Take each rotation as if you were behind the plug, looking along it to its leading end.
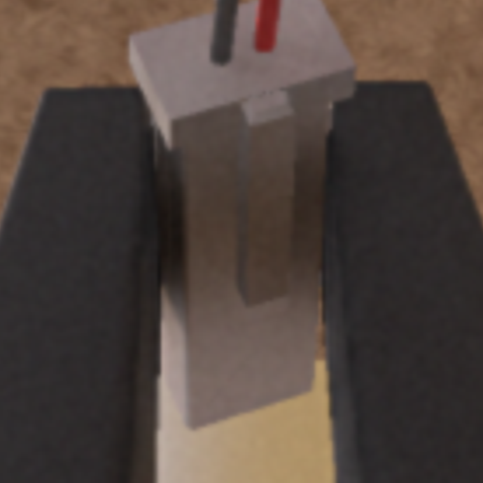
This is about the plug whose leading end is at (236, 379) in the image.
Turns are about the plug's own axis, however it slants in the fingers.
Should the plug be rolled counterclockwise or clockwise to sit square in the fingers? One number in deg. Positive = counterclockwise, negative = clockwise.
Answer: -20
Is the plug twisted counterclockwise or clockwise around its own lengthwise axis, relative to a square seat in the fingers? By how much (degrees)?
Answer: 20° counterclockwise
